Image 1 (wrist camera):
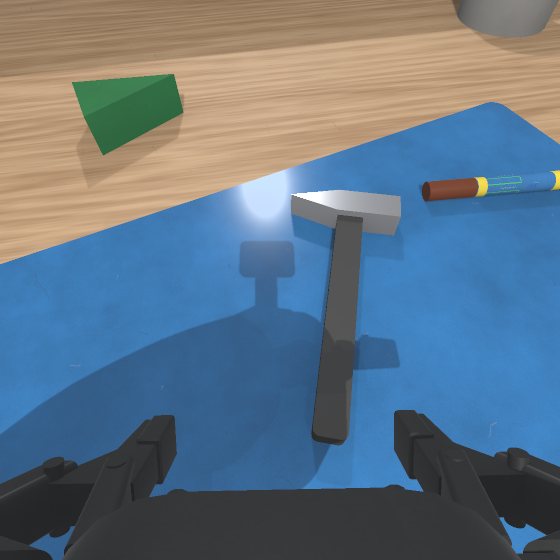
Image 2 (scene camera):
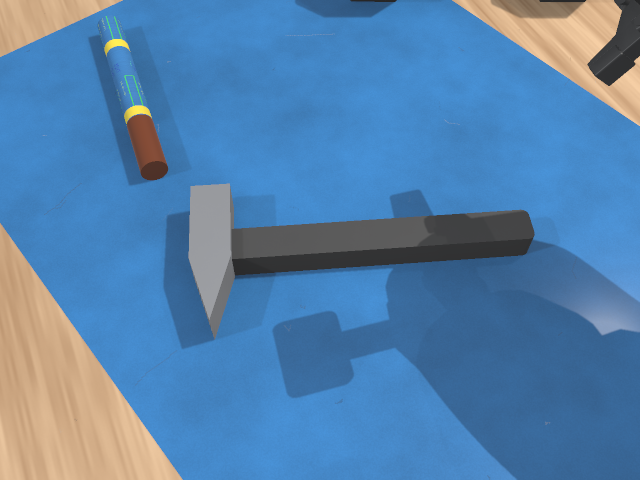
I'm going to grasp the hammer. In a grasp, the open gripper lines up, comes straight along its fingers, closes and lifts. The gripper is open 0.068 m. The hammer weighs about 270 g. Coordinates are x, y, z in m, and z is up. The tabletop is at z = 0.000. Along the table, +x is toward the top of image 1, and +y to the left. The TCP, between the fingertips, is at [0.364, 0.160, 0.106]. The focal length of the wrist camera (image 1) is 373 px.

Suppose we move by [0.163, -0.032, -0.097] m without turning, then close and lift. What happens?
It's held firmly, and lifts cleanly.

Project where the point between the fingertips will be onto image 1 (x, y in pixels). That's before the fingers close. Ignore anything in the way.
[325, 234]

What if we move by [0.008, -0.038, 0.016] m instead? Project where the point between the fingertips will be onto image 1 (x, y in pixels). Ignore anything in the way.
[417, 392]

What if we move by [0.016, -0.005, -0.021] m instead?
[297, 400]

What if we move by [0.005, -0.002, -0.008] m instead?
[290, 421]

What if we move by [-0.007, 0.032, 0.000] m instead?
[177, 459]
